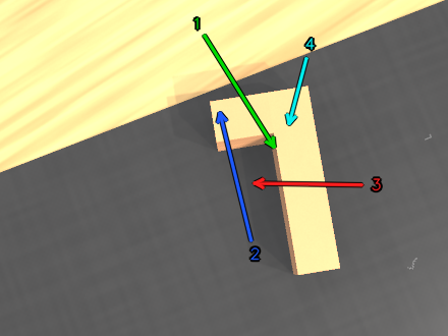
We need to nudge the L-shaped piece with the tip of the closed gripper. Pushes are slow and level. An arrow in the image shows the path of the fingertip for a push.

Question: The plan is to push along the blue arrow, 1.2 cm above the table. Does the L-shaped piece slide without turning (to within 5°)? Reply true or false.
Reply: false
